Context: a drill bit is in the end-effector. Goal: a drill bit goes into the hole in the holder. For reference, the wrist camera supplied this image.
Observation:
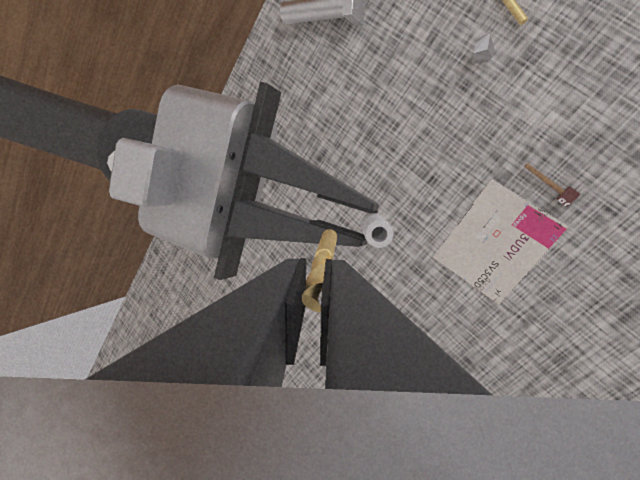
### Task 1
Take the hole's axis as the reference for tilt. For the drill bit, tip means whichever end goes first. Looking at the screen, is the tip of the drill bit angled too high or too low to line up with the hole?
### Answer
Too high

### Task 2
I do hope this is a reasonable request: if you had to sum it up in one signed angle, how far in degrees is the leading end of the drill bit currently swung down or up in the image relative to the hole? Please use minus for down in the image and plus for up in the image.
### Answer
+5°

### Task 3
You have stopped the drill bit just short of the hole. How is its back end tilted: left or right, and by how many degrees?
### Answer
Left, 2°

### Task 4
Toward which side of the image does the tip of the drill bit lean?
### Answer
Right

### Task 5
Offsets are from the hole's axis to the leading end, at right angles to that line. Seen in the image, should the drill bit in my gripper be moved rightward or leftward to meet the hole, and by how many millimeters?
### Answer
Rightward, 24.9 mm

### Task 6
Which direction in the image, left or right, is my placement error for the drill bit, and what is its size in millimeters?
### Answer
Left, 24.9 mm

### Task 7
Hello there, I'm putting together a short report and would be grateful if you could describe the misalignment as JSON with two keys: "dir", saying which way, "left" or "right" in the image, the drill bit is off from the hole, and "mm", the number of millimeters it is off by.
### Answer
{"dir": "left", "mm": 24.9}
